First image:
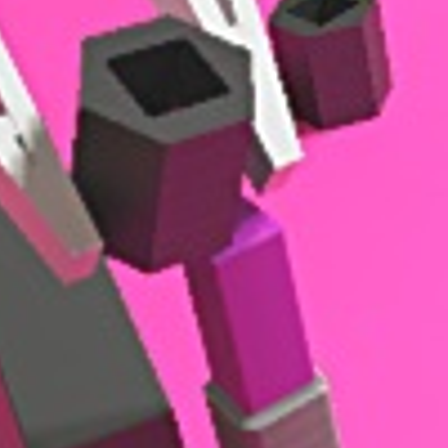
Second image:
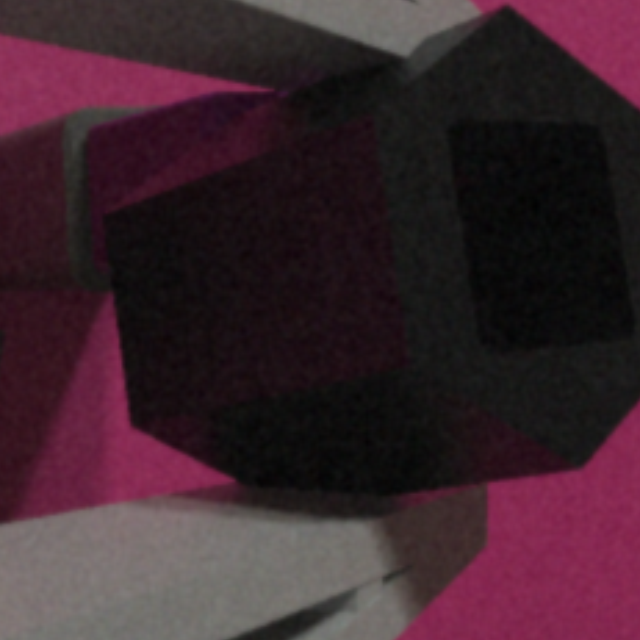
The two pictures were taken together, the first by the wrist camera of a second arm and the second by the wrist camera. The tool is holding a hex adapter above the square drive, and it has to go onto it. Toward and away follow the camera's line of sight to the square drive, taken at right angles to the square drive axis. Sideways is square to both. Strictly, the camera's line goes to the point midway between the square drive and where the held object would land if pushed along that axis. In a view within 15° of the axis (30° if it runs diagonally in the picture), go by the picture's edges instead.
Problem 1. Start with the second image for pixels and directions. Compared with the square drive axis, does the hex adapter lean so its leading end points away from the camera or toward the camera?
toward

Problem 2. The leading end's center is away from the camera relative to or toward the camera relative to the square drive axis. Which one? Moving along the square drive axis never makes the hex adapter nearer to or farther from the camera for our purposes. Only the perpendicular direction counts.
toward

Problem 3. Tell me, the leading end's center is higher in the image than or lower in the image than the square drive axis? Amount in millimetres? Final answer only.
lower, 9.1 mm

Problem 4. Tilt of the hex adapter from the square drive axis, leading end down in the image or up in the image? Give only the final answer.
down

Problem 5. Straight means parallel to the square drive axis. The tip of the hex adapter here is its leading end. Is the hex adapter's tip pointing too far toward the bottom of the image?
Yes

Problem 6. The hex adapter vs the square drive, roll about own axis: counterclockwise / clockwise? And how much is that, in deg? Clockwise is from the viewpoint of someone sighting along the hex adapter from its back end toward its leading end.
counterclockwise, 1°
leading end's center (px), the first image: (150, 209)
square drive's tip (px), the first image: (226, 223)
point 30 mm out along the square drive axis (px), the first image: (186, 56)
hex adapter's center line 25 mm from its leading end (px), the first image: (167, 86)
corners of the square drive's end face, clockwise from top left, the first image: (176, 224), (239, 193), (276, 223), (212, 256)
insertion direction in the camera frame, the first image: [0.05, 0.83, 0.55]
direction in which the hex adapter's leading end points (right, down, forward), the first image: [-0.28, 0.73, 0.62]
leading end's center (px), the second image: (261, 311)
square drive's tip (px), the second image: (291, 179)
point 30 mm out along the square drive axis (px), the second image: (484, 153)
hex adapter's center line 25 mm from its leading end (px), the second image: (521, 239)
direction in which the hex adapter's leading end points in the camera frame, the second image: [-0.68, 0.18, 0.71]
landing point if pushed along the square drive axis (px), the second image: (235, 310)
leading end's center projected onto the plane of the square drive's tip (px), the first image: (157, 236)

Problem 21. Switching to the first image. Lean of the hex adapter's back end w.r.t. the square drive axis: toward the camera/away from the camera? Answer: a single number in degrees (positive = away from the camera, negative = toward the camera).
-13
